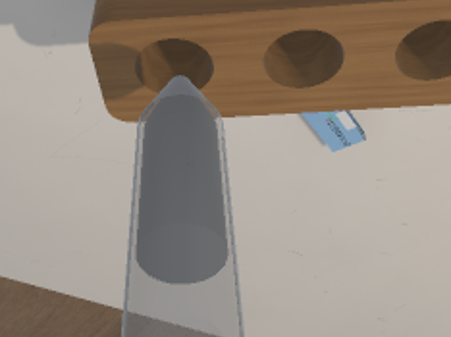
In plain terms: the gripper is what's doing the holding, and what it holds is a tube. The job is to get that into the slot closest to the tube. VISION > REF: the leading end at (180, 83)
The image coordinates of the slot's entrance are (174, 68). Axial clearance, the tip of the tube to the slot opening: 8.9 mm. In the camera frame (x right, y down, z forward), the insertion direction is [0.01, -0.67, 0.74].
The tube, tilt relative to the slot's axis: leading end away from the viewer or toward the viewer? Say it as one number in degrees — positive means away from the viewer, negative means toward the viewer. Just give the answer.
+9.1
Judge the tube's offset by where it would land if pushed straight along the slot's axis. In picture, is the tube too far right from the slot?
Yes
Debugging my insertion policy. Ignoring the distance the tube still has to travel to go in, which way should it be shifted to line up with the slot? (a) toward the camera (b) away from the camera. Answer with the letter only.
b
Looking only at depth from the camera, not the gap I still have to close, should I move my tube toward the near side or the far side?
Toward the far side.
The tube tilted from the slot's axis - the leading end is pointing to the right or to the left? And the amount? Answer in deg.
1.1° left
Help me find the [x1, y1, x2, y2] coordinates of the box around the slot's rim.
[134, 38, 213, 95]
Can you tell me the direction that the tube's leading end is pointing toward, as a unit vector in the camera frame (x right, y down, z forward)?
[-0.01, -0.55, 0.84]
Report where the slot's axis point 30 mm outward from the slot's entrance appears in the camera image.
(171, 136)
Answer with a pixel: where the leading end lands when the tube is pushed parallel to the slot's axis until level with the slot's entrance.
(180, 64)
